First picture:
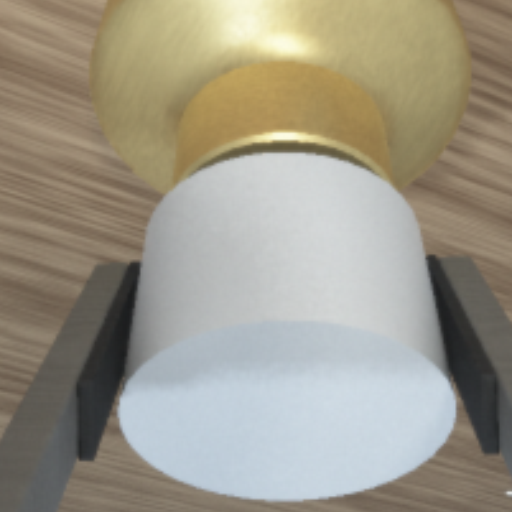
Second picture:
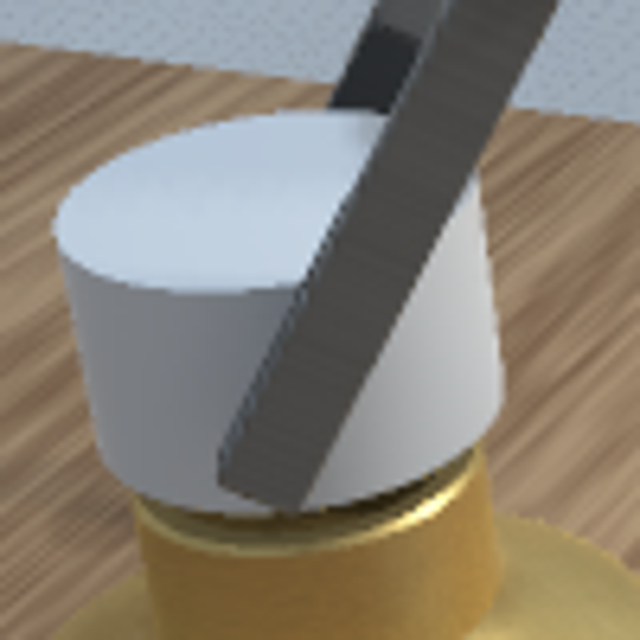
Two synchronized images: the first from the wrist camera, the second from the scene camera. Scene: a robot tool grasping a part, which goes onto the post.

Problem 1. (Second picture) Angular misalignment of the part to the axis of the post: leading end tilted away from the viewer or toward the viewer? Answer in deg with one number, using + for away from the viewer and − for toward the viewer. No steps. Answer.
0
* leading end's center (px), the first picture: (282, 248)
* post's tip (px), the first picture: (283, 219)
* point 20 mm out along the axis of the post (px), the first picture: (286, 331)
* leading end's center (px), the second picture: (301, 410)
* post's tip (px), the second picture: (306, 457)
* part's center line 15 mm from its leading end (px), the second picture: (282, 292)
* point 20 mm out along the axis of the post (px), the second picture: (280, 300)
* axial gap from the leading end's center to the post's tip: 5.8 mm
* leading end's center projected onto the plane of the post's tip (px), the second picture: (309, 455)
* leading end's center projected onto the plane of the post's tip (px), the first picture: (281, 218)
